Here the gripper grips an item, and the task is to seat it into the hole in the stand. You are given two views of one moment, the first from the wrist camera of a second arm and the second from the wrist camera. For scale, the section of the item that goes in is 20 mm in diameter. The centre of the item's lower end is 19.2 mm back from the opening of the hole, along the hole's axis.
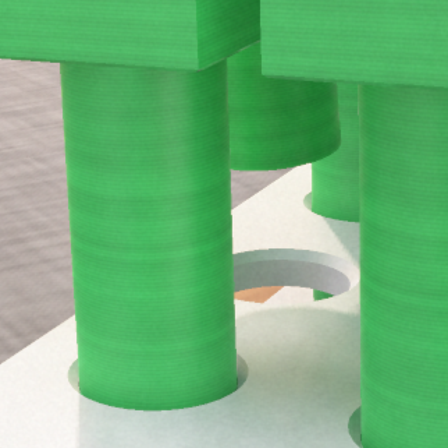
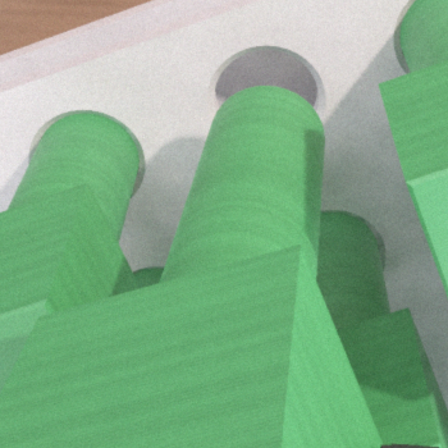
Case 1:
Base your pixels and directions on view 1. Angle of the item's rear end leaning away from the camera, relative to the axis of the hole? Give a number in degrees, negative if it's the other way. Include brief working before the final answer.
If it were straight, the item would be seen about 74° from end-on
It's seen about 71° from end-on
Its rear end leans 74 - 71 = 3° closer to the camera, so its tip points farther from the camera
Final answer: -3
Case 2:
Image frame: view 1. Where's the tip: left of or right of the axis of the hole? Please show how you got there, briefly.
Tip at [270, 146], hole at [279, 274]
Gap along the axis ≈ 19.2 mm
Pushed straight in, it lands at [273, 272]
Its miss has a component of 6.4 px left
Scale that way ≈ 6.95 px/mm
Offset = 6.4 / 6.95 = 0.9 mm
Final answer: left
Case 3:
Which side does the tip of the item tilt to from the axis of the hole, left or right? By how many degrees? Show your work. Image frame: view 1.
Tip at [270, 146]
10 mm back along its center line: [263, 79]
If it were straight, that would be at [268, 78]
The difference has a component of 4.6 px left
At about 7.19 px/mm, that's 4.6 / 7.19 = 0.6 mm
Its rear end leans asin(0.6 / 10) = 3° that way, so its tip points right
Final answer: 3° right
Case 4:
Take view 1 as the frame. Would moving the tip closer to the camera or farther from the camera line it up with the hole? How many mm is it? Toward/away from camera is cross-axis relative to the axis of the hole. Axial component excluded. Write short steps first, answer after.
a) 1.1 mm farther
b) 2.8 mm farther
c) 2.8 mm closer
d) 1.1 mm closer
View 1: tip at [270, 146], hole at [279, 274]
View 2: tip at [267, 139], hole at [266, 101]
Let g be the gap along the axis, d the offset away from view 1's camera, and s the offset to the right in view 1
s ≈ -0.9 mm
In view 1 it looks 18.3 mm out along the axis: 0.94 g + 0.35 d = 18.3
In view 2 it looks 6.5 mm out along the axis: 0.41 g - 0.64 d + 0.65 s = 6.5
Solving: g = 19.0 mm, d = 1.1 mm
Final answer: d
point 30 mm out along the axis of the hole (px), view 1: [275, 74]
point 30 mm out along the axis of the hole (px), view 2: [266, 176]
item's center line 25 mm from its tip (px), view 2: [253, 212]
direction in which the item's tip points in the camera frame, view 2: [0.08, -0.36, 0.93]
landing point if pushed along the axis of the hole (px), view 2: [267, 94]
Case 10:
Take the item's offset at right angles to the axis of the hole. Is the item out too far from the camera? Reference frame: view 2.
No
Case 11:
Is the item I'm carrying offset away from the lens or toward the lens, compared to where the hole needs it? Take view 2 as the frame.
It's offset toward the lens.
